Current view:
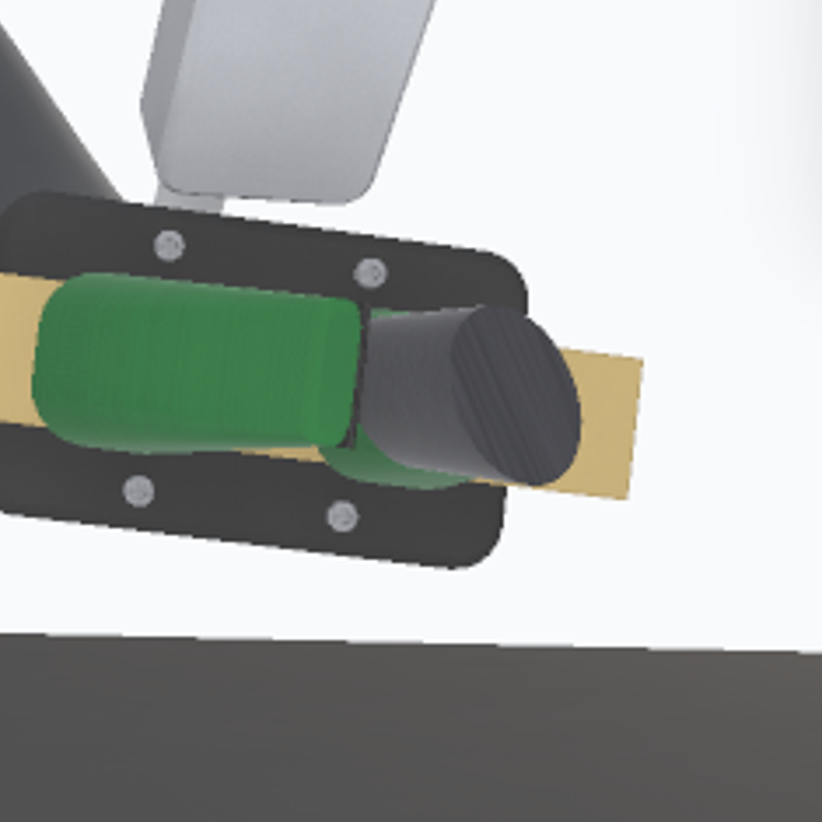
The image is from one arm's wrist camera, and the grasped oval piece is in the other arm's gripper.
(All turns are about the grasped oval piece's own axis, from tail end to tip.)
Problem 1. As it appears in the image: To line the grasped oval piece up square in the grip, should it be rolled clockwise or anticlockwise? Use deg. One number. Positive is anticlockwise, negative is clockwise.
-30.1
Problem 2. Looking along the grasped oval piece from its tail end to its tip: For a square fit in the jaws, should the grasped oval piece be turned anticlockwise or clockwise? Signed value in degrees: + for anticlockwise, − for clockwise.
30.1
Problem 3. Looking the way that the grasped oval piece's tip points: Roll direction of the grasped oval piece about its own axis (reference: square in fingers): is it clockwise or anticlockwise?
clockwise
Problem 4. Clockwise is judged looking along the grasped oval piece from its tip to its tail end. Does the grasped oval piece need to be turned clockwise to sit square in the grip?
yes
